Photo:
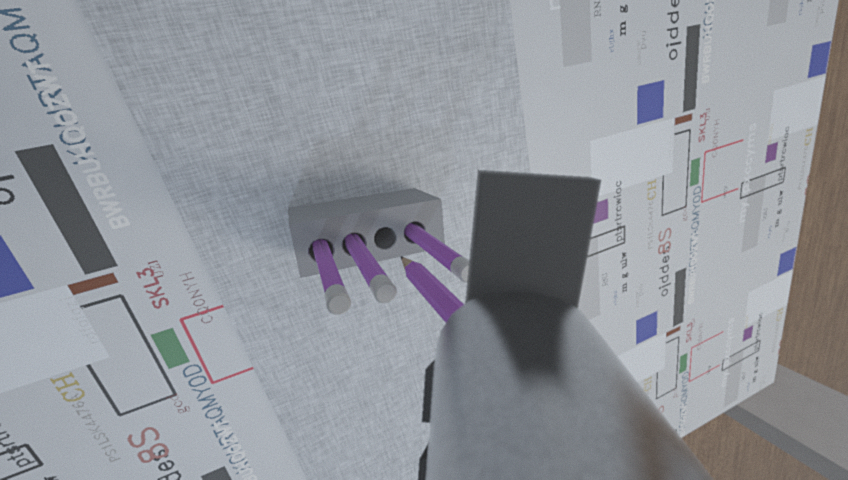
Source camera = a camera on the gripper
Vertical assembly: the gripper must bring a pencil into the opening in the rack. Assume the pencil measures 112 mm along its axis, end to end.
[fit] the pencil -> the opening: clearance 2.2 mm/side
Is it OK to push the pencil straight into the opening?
Yes. It's lined up and straight, so slide it straight in.
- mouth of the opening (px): (385, 238)
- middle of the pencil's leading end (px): (401, 256)
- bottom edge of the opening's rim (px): (385, 249)
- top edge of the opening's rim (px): (384, 227)
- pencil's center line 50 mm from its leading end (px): (434, 291)
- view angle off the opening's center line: 21.0°
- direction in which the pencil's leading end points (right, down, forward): [-0.35, -0.27, 0.90]
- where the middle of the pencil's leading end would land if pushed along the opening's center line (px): (385, 240)
